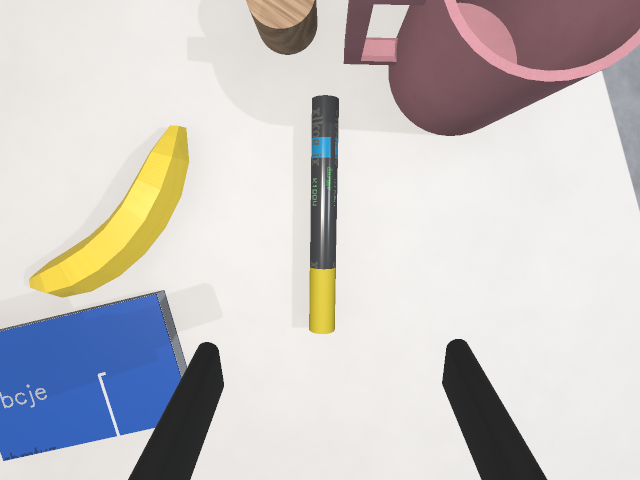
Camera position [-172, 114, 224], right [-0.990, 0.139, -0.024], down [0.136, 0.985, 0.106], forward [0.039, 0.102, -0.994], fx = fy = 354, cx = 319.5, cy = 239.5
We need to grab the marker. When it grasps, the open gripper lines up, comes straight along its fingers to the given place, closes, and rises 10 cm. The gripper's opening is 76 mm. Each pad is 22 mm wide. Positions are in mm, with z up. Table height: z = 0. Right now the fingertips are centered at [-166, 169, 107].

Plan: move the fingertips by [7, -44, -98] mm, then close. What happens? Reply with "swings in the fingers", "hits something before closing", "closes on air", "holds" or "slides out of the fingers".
holds
